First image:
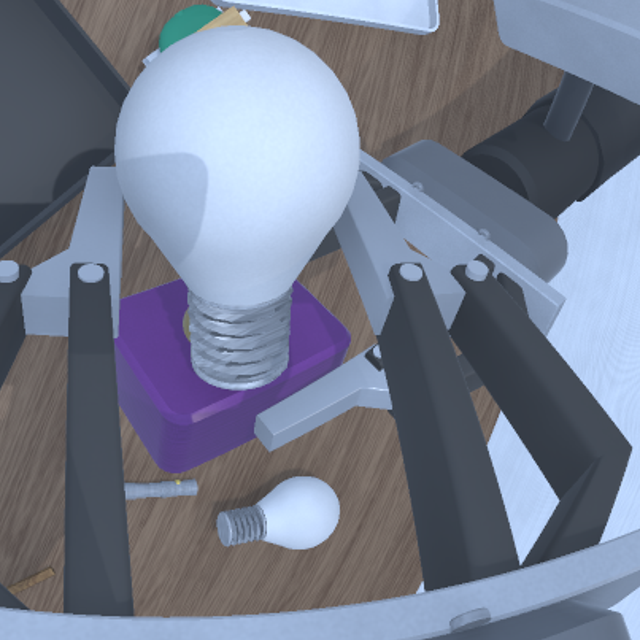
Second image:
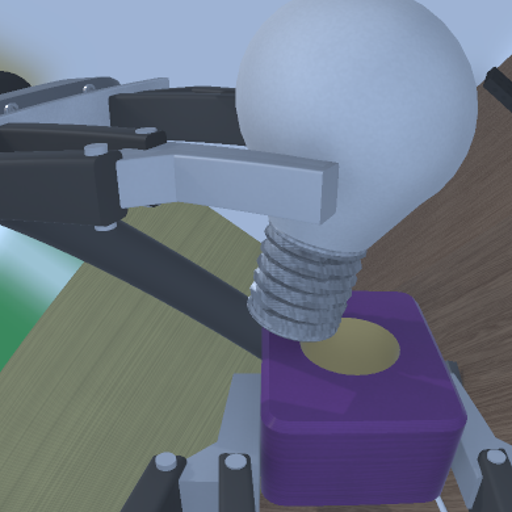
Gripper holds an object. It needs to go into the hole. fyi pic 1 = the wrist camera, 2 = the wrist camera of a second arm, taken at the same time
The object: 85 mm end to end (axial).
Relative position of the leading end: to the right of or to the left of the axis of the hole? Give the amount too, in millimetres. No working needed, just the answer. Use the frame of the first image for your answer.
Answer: Right, 4.7 mm

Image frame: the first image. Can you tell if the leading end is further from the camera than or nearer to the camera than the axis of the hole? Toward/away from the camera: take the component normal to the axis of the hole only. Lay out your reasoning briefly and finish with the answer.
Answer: The first image: leading end at [239, 360], hole at [229, 325]
The second image: leading end at [292, 315], hole at [350, 344]
Let g be the gap along the axis, d the offset away from the first image's camera, and s the offset to the right in the first image
s ≈ 4.7 mm
In the first image it looks -8.7 mm out along the axis: 0.69 g + 0.72 d - 0.01 s = -8.7
In the second image it looks 5.8 mm out along the axis: 0.83 g - 0.29 d - 0.48 s = 5.8
Solving: g = 4.1 mm, d = -16.0 mm
Final answer: Nearer

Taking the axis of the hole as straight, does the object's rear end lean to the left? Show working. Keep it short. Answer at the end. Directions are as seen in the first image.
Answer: Leading end at [239, 360]
50 mm back along its center line: [238, 183]
If it were straight, that would be at [270, 205]
The difference has a component of 35.7 px to the left
At about 4.59 px/mm, that's 35.7 / 4.59 = 7.8 mm
Its rear end leans asin(7.8 / 50) = 9° that way, so its leading end points to the right
Final answer: Yes

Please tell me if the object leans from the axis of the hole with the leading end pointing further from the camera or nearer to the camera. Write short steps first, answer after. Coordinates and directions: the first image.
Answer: If it were straight, the object would be seen about 41° from end-on
It's seen about 51° from end-on
Its rear end leans 51 - 41 = 10° further from the camera, so its leading end points nearer to the camera
Final answer: Nearer

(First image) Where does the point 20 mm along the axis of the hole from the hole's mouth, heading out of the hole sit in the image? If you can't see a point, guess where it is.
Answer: [238, 273]

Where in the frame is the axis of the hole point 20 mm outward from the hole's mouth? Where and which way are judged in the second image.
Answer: [357, 275]

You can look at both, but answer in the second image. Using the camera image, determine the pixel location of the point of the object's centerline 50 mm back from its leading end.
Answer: [347, 134]

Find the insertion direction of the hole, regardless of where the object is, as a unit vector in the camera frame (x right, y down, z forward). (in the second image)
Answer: [0.03, 0.81, 0.58]

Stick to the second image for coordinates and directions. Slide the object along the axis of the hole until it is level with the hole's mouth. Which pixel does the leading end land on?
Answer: [292, 328]

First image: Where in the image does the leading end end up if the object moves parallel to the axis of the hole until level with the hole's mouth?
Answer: [237, 370]
